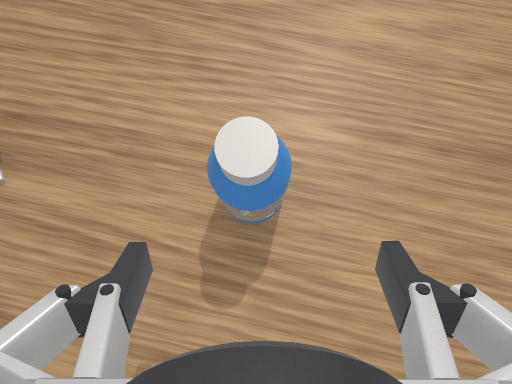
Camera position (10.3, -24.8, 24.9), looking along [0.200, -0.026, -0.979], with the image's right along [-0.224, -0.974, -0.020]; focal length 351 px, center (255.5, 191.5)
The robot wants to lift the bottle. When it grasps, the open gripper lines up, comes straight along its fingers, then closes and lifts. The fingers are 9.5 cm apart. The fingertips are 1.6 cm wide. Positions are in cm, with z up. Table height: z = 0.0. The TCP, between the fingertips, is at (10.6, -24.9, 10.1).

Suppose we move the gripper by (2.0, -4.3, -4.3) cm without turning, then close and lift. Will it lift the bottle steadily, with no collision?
No
